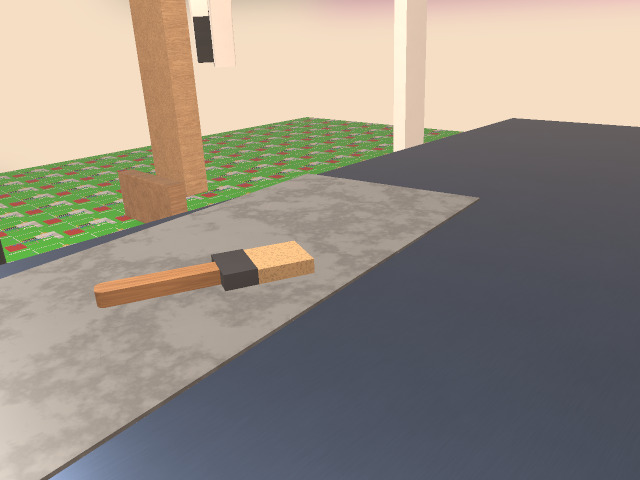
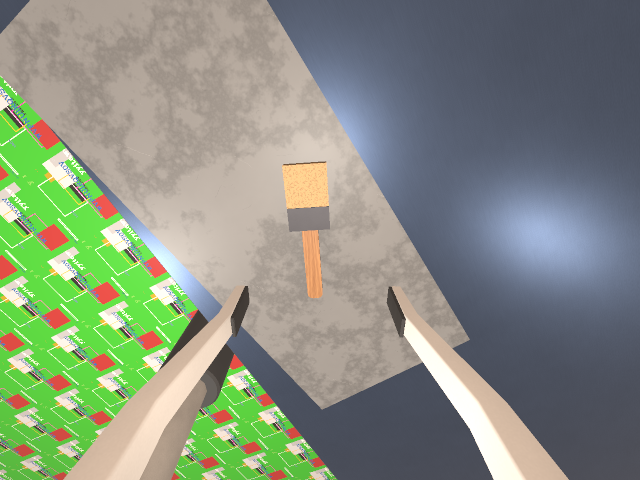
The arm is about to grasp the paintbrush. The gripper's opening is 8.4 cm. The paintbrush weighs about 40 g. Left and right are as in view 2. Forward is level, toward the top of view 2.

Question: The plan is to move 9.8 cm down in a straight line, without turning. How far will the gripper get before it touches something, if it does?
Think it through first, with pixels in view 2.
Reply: Path of the gripper's tip: (318, 294) to (318, 235)
Height above the table: 15.8 cm to 6.0 cm
Nothing is in the way.
Answer: All the way
